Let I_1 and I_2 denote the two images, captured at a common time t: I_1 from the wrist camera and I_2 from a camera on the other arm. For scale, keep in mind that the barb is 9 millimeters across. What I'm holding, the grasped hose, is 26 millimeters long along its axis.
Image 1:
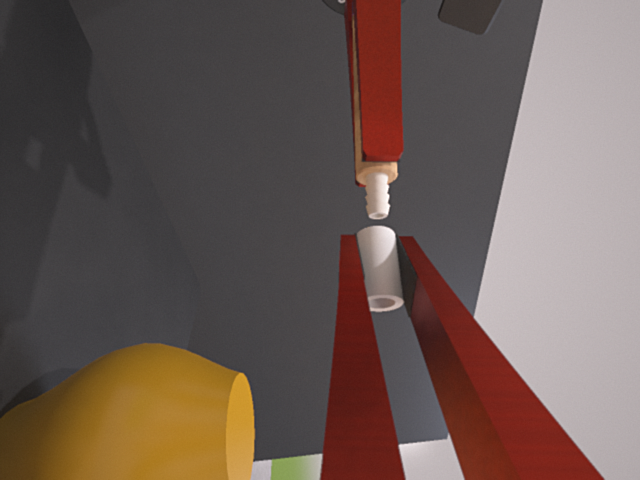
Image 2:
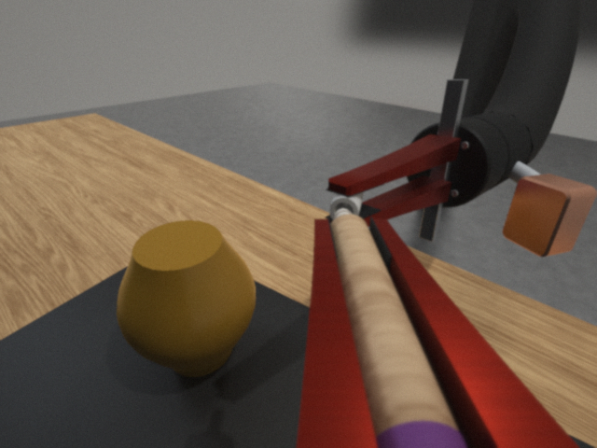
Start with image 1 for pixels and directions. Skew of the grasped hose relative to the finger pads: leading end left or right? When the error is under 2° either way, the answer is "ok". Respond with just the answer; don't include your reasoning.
ok
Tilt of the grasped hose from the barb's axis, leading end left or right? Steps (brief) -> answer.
Leading end at (375, 236)
20 mm back along its center line: (379, 285)
If it were straight, that would be at (377, 290)
The difference has a component of 2.6 px right
At about 2.92 px/mm, that's 2.6 / 2.92 = 0.9 mm
Its rear end leans asin(0.9 / 20) = 3° that way, so its leading end points left
Answer: Left
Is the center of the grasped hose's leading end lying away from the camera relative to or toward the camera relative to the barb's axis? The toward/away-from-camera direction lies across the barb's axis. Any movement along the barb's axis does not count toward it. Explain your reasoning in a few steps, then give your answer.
Image 1: leading end at (375, 236), barb at (378, 215)
Image 2: leading end at (343, 211), barb at (342, 215)
Let g be the gap along the axis, d the offset away from image 1's camera, and s the offset to the right in image 1
s ≈ -1.4 mm
In image 1 it looks 7.6 mm out along the axis: 0.93 g + 0.36 d = 7.6
In image 2 it looks 1.0 mm across the axis (right is positive): -0.88 d + 0.48 s = 1.0
Solving: g = 8.9 mm, d = -1.9 mm
Answer: Toward
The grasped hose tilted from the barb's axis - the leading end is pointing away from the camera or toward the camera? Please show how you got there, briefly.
If it were straight, the grasped hose would be seen about 72° from end-on
It's seen about 58° from end-on
Its rear end leans 72 - 58 = 14° toward the camera, so its leading end points away from the camera
Answer: Away
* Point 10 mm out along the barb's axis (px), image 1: (379, 240)
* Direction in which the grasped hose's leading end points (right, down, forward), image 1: [0.01, -0.85, 0.53]
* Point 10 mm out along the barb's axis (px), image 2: (340, 207)
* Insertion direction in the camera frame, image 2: [0.00, 0.43, -0.90]
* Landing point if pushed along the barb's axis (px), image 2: (346, 219)
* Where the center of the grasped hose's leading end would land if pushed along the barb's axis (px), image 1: (374, 214)
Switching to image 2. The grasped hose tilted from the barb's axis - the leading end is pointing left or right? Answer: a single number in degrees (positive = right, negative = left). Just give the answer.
-14
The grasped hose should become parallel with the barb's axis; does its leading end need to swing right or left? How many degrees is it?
Right, 14°
